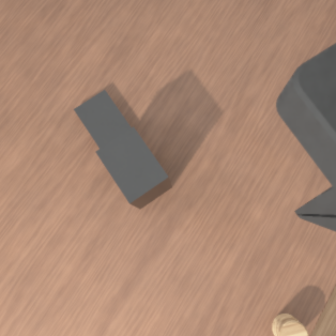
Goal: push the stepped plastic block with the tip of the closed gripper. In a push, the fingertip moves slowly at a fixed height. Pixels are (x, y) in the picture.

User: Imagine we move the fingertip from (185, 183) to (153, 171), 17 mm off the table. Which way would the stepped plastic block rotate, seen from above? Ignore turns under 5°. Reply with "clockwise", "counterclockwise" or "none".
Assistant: clockwise
